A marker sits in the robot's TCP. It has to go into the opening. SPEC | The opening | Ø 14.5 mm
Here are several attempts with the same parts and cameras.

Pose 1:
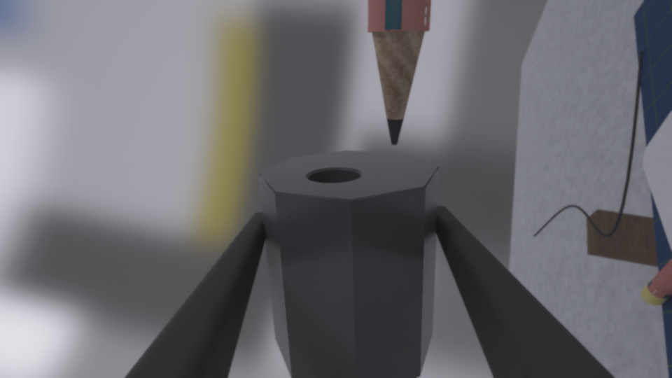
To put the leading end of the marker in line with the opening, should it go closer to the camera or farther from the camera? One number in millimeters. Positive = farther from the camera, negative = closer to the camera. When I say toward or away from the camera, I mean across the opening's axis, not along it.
7

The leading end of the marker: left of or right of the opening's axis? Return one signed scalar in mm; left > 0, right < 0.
-16

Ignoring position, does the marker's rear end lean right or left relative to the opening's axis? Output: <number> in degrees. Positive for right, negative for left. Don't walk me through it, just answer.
2

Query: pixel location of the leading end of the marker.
[394, 144]

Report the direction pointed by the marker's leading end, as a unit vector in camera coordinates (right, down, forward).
[0.01, 0.94, 0.34]

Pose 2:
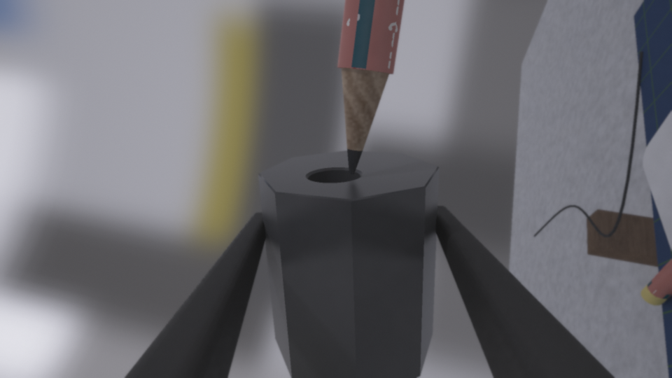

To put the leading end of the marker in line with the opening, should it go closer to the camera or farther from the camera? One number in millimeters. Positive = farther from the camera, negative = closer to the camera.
4

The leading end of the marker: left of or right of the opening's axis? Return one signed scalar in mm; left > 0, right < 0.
-5

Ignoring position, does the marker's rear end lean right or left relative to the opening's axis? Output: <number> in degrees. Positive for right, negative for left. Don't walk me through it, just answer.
9

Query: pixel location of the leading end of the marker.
[351, 173]

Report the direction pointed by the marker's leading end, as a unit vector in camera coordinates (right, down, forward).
[-0.12, 0.96, 0.25]

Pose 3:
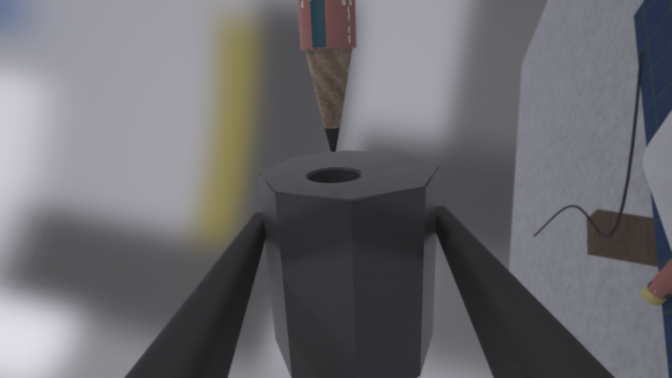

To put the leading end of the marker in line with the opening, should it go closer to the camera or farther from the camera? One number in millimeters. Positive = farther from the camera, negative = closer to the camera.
0

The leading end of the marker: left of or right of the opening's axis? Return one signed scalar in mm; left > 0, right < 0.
0

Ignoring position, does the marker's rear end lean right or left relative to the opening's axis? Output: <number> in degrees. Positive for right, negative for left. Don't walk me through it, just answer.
0

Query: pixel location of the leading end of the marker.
[333, 151]

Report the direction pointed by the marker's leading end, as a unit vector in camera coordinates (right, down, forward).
[0.04, 0.95, 0.31]

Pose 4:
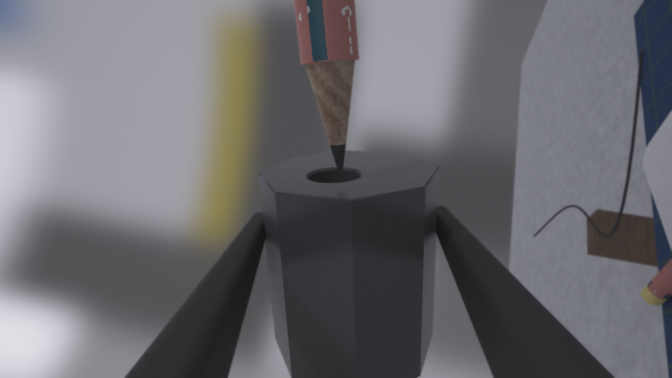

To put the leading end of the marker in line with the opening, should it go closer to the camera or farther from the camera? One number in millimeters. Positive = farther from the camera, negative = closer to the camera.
7

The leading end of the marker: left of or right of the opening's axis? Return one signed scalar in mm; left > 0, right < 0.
-2

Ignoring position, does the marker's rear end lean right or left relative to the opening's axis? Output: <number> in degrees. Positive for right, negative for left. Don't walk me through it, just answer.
-3

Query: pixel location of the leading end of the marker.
[340, 169]

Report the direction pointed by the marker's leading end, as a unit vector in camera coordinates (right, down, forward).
[0.10, 0.96, 0.26]

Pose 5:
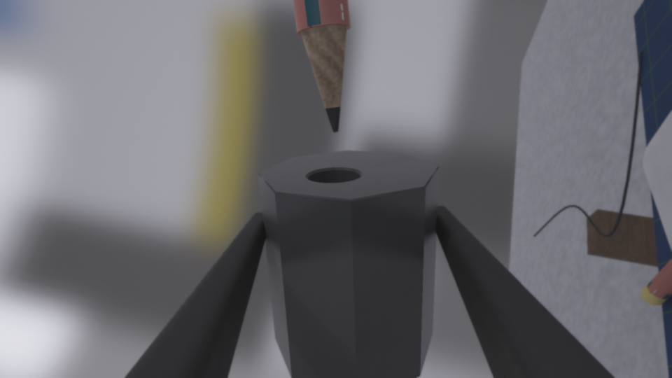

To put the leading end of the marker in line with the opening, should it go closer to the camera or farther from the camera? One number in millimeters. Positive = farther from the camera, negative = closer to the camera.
-2

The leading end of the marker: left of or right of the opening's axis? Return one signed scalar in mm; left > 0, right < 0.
-1

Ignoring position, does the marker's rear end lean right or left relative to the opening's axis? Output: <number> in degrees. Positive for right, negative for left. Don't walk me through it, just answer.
-4

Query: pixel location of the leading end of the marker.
[335, 132]

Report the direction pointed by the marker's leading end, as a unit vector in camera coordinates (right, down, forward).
[0.12, 0.97, 0.19]

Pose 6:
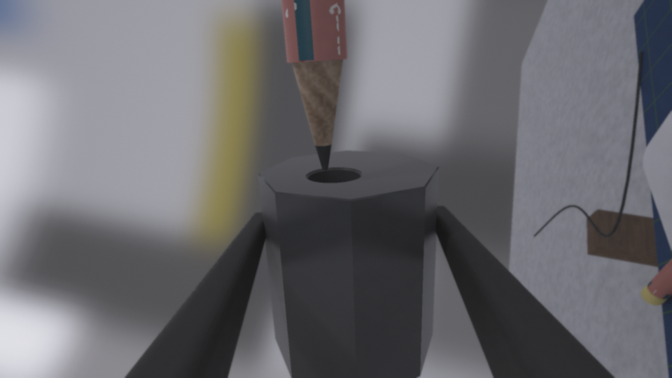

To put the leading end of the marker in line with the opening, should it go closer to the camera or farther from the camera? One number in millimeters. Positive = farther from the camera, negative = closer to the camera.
9

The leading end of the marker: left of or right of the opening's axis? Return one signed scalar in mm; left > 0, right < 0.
2

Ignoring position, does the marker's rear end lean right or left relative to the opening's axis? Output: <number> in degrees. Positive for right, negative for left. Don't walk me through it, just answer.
-1

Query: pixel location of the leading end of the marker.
[325, 169]

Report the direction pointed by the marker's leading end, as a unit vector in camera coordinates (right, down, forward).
[0.06, 0.95, 0.31]

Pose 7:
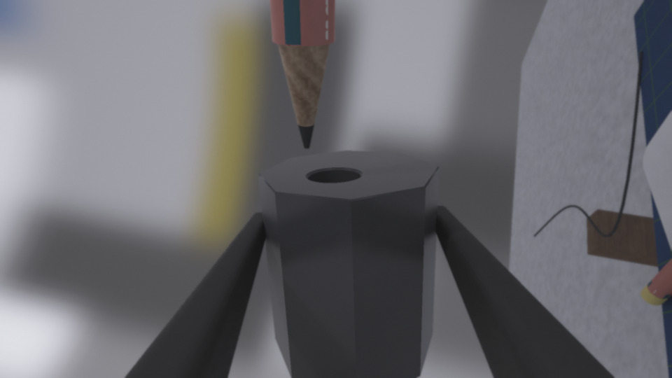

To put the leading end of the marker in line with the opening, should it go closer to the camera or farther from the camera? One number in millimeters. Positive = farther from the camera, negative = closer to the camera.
5

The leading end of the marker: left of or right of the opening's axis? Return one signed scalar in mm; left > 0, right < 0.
7

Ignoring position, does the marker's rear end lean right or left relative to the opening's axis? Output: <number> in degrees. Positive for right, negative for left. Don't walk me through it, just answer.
2

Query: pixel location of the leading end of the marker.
[306, 147]

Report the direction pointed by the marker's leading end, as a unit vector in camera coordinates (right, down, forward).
[-0.01, 0.87, 0.50]

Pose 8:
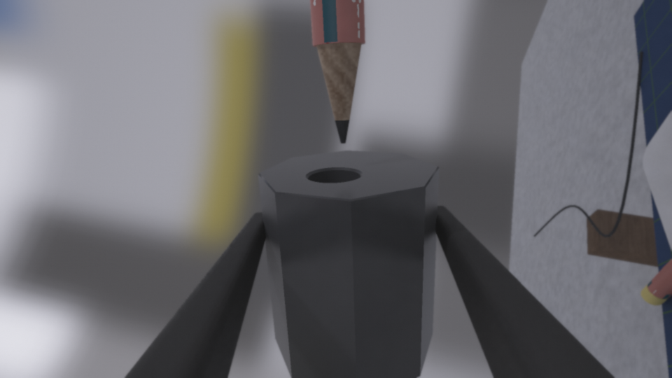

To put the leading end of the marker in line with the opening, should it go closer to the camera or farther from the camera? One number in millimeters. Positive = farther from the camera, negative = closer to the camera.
-5

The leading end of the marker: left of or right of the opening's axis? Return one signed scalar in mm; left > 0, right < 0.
-3

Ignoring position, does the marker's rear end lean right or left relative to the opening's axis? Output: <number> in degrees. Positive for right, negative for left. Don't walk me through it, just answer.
0

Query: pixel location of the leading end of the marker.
[343, 143]

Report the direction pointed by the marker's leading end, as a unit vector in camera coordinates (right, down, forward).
[0.05, 0.96, 0.26]
